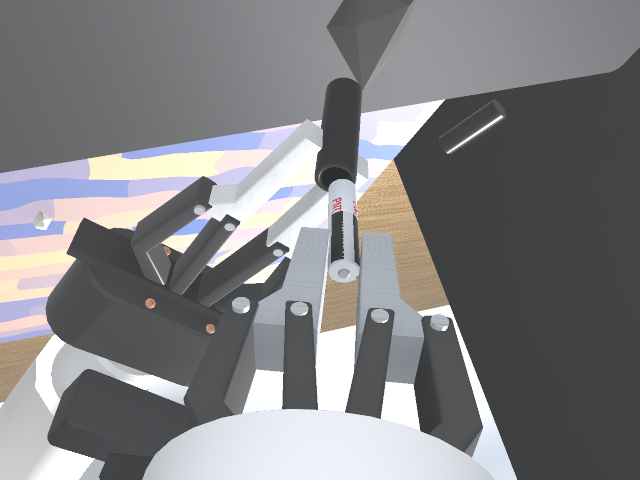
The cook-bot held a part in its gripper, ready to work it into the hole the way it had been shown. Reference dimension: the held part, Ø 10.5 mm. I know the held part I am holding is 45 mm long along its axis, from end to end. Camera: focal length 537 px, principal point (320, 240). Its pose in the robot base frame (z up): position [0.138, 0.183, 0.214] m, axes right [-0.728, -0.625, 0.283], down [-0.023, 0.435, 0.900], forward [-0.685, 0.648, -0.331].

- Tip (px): (342, 189)
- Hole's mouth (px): (335, 179)
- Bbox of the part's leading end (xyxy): [329, 178, 355, 200]
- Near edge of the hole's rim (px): (336, 168)
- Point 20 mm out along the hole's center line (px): (331, 220)
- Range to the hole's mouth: 20.2 cm
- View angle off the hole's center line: 46°
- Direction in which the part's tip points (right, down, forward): [0.02, -0.66, 0.75]
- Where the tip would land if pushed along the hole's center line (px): (342, 187)

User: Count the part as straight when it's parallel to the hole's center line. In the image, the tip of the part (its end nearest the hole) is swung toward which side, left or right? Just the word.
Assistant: left

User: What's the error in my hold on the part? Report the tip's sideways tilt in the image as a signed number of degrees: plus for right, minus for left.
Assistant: -4°

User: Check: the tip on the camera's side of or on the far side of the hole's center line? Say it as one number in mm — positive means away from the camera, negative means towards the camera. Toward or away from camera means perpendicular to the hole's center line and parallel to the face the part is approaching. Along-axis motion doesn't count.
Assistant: +4.0

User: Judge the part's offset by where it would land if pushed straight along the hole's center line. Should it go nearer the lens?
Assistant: Yes

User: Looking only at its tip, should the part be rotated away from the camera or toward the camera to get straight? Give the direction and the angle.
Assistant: Toward the camera, 11°

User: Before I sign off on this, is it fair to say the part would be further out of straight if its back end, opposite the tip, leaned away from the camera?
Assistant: No

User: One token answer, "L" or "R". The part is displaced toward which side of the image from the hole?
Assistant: R

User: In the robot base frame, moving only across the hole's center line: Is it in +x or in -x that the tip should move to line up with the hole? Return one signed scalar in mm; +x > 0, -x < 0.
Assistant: +4.2

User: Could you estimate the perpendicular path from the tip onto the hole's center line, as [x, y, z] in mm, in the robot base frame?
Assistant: [4.2, -1.4, -2.2]

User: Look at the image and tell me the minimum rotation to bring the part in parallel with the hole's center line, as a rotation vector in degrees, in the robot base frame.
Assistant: [-9, -3, 5]

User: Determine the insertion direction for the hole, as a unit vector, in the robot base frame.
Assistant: [-0.47, 0.00, -0.88]
